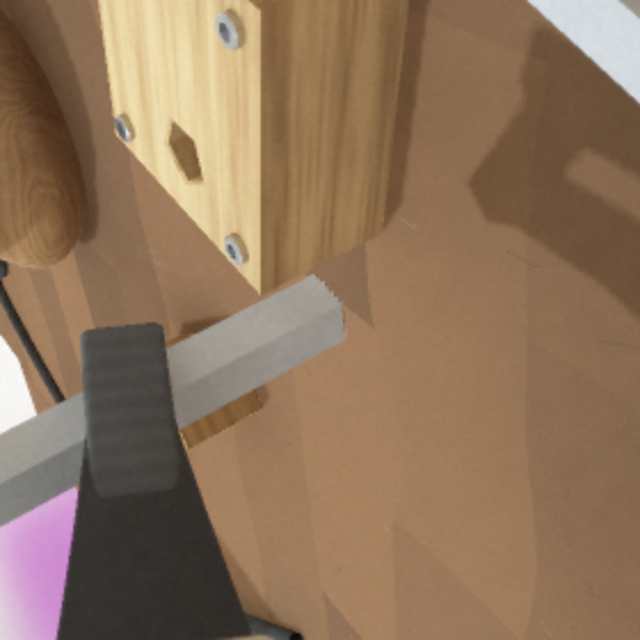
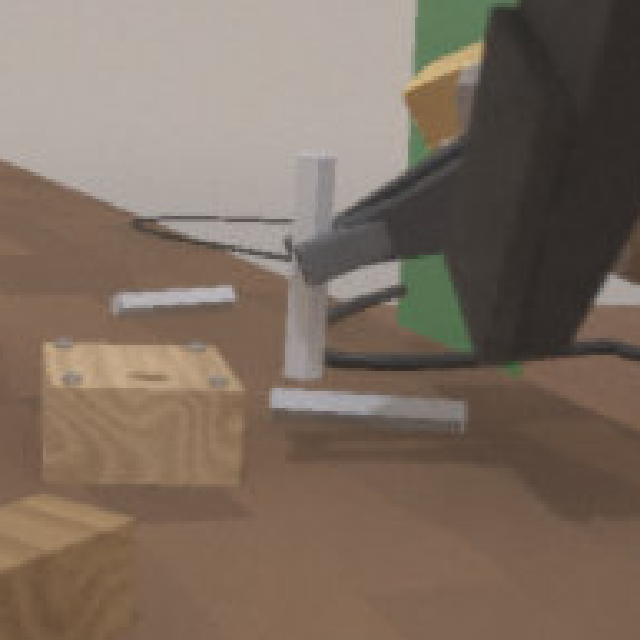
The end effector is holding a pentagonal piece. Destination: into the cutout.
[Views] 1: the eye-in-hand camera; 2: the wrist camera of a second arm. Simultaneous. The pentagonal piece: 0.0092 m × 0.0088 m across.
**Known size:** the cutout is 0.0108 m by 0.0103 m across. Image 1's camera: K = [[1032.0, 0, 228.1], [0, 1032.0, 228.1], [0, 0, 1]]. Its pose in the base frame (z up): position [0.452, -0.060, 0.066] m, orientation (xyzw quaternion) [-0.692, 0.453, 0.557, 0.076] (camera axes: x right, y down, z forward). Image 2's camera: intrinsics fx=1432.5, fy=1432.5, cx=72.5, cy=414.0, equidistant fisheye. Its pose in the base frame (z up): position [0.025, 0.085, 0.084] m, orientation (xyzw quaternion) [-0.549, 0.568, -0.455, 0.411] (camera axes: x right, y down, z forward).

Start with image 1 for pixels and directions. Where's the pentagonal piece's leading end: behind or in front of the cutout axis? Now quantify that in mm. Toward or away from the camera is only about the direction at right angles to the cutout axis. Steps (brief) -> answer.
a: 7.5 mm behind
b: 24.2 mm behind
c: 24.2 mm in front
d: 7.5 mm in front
Image 1: leading end at (329, 305), cutout at (183, 154)
Image 2: leading end at (301, 378), cutout at (149, 376)
Let g be the gap along the axis, d the offset away from image 1's camera, and s the offset downward in image 1
s ≈ 27.8 mm
In image 1 it looks -9.4 mm out along the axis: 0.93 g + 0.36 d - 0.03 s = -9.4
In image 2 it looks 1.2 mm out along the axis: 0.98 g - 0.18 d - 0.12 s = 1.2
Solving: g = 0.2 mm, d = -24.2 mm
Final answer: c
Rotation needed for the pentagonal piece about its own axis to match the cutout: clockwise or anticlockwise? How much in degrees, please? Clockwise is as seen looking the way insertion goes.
Anticlockwise, 3°
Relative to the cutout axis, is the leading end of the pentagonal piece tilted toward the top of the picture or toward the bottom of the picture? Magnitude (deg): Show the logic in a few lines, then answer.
Leading end at (329, 305)
30 mm back along its center line: (125, 412)
If it were straight, that would be at (125, 413)
The difference has a component of 1.3 px toward the top of the picture
At about 8.45 px/mm, that's 1.3 / 8.45 = 0.2 mm
Its back end leans asin(0.2 / 30) = 0° that way
Final answer: 0°
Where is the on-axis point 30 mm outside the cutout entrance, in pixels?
(0, 233)
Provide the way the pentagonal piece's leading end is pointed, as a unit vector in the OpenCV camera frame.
[0.84, -0.39, 0.38]
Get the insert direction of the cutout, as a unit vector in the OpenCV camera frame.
[0.84, -0.40, 0.37]
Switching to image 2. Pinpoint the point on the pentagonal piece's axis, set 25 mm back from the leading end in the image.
(308, 275)
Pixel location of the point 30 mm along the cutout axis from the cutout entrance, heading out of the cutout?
(155, 249)
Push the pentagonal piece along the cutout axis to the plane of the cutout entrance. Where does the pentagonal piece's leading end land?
(301, 379)
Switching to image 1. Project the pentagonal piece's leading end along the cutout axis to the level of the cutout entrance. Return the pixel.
(330, 305)
